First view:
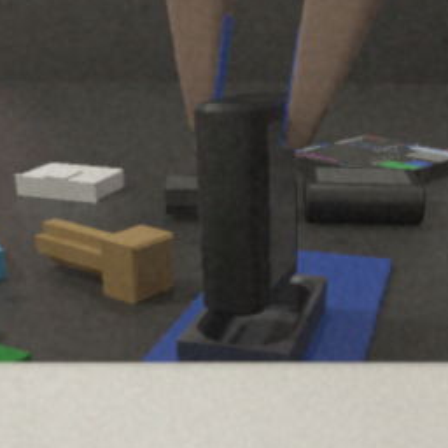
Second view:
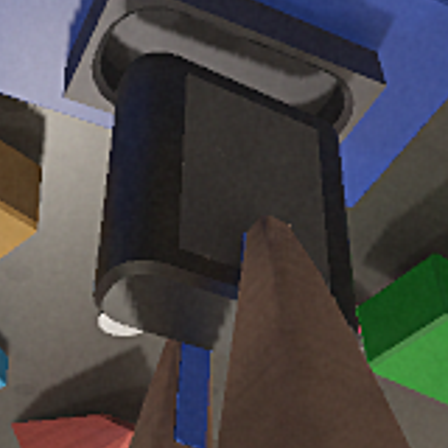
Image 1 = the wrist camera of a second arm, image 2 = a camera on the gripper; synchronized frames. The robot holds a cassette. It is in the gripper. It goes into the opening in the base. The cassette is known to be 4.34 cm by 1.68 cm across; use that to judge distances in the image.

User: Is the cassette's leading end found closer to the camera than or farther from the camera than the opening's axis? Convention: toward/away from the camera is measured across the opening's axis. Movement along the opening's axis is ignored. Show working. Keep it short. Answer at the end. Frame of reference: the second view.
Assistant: The second view: leading end at (231, 114), opening at (227, 91)
The first view: leading end at (253, 291), opening at (259, 305)
Let g be the gap along the axis, d the offset away from the second view's camera, and s the offset to the right in the second view
s ≈ 0.2 mm
In the second view it looks 4.1 mm out along the axis: 0.64 g + 0.77 d = 4.1
In the first view it looks 3.6 mm out along the axis: 0.93 g - 0.12 d - 0.36 s = 3.6
Solving: g = 4.2 mm, d = 1.8 mm
=> farther

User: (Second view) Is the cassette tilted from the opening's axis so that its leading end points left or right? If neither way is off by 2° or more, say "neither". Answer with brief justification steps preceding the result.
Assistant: Leading end at (231, 114)
30 mm back along its center line: (231, 237)
If it were straight, that would be at (245, 234)
The difference has a component of 14.7 px left
At about 5.99 px/mm, that's 14.7 / 5.99 = 2.5 mm
Its tail end leans asin(2.5 / 30) = 5° that way, so its leading end points right
=> right

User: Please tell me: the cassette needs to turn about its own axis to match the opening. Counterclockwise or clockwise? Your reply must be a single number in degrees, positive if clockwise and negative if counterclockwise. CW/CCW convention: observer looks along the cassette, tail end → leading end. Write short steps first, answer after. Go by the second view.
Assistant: Across its leading end, its midline runs from (131, 71) to (321, 152)
Matched to the opening, that would run from (130, 73) to (323, 151)
So it's rolled about 1° clockwise
=> -1

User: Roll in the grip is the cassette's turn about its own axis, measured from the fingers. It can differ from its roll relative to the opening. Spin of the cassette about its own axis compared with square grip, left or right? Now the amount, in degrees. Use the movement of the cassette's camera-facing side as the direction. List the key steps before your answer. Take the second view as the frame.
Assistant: Across its leading end, its midline runs from (131, 71) to (321, 152)
Square in the fingers, that would run from (133, 68) to (319, 155)
So it's rolled about 2° left
=> left, 2°
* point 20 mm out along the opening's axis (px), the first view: (260, 232)
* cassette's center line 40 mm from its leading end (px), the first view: (249, 134)
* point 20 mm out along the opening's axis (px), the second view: (236, 166)
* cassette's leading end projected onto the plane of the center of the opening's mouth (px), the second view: (229, 99)
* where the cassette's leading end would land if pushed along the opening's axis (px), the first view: (253, 306)

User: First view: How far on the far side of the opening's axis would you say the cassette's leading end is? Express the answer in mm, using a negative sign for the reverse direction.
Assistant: -0.8
